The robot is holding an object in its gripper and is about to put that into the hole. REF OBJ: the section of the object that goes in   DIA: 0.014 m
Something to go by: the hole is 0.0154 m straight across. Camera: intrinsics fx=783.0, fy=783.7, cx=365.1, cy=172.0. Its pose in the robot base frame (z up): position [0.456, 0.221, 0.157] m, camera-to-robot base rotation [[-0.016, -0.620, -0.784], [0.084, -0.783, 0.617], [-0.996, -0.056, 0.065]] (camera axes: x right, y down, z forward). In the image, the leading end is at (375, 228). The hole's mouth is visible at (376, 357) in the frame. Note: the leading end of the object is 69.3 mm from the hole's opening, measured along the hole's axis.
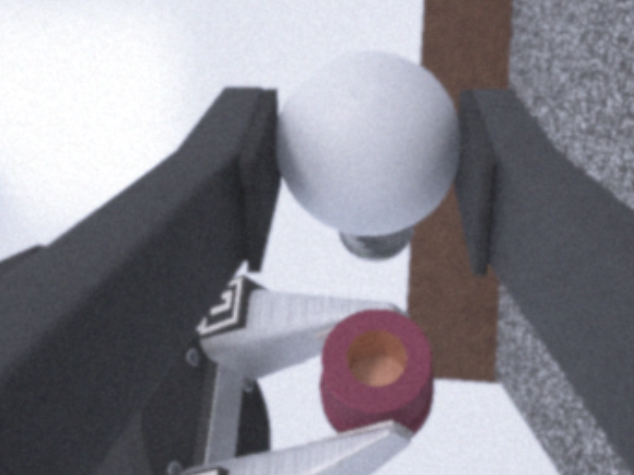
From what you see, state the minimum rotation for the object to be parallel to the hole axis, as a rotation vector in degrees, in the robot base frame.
[0, 1, 11]

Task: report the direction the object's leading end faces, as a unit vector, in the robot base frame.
[-0.98, 0.18, -0.02]

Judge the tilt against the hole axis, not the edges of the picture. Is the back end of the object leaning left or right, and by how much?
Left, 2°

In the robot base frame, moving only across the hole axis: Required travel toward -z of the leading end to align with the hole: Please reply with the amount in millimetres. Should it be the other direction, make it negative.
-0.9

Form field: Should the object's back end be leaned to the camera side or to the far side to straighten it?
The back end should be leaned 10° to the far side.

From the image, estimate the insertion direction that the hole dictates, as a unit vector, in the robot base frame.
[-1.00, 0.00, 0.00]

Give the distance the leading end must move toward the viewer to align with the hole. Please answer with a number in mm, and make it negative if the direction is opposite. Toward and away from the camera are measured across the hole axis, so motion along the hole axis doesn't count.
-7.5

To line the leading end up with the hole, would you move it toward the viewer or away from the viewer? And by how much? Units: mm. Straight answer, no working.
Away, 7.5 mm

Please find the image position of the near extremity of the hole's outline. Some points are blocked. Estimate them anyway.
(376, 386)

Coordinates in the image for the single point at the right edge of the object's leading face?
(413, 227)

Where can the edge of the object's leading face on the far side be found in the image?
(375, 194)

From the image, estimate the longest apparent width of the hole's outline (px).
60 px

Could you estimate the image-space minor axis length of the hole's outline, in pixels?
56 px

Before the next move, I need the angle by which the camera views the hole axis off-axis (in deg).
25 degrees

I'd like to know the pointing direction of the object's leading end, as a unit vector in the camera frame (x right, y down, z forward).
[0.05, 0.47, 0.88]

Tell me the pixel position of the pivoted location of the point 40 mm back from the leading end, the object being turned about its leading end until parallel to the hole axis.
(373, 66)

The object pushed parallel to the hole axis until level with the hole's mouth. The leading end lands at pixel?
(378, 385)

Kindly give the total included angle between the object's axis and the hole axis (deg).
11 degrees
